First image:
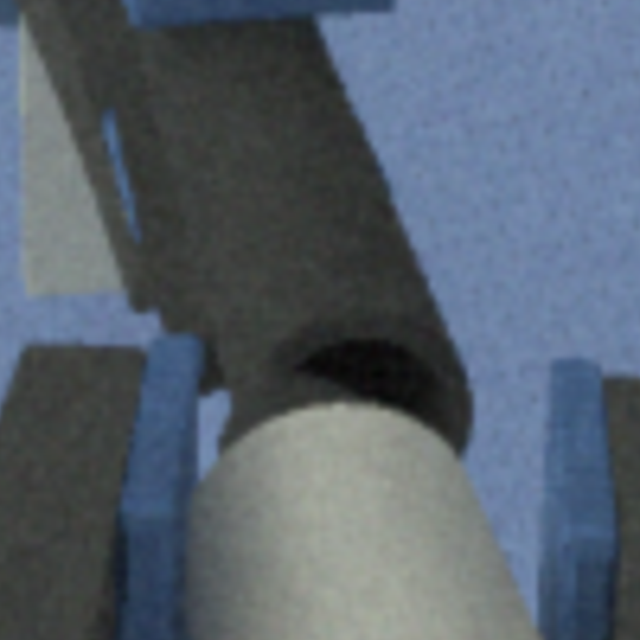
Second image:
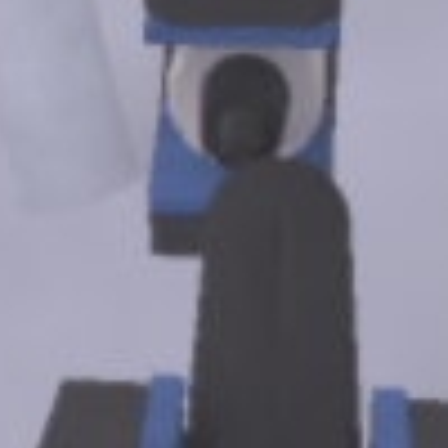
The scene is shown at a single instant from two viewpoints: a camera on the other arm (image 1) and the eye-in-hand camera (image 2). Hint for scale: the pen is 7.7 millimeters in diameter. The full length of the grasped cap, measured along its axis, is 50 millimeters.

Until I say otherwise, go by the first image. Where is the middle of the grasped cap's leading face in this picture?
(359, 423)

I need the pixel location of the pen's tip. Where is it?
(273, 388)

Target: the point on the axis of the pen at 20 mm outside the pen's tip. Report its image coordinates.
(206, 196)

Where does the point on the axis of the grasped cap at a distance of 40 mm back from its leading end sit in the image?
(242, 86)

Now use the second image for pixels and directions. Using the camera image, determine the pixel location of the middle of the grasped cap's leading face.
(278, 222)

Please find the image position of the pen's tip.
(238, 154)

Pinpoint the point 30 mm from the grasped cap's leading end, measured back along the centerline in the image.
(273, 429)

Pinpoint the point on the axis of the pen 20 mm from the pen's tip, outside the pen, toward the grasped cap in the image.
(227, 265)

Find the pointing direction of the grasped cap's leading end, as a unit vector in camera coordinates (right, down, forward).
[0.04, -0.20, 0.98]

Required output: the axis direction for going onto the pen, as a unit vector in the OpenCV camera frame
[0.05, -0.17, 0.98]

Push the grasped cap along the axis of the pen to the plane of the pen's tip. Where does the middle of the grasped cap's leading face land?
(279, 211)

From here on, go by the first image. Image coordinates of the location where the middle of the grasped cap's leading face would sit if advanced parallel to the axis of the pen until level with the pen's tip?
(367, 446)

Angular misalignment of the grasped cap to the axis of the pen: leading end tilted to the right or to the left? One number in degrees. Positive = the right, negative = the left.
-1

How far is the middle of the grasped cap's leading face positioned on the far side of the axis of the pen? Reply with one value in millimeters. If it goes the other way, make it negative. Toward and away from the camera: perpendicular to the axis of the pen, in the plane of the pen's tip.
4.6

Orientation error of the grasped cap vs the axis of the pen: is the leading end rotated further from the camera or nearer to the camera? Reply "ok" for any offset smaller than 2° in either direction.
ok

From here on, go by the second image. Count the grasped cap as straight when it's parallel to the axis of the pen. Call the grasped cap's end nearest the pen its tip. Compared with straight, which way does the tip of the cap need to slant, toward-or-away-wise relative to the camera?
Away from the camera

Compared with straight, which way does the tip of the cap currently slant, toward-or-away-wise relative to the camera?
Toward the camera
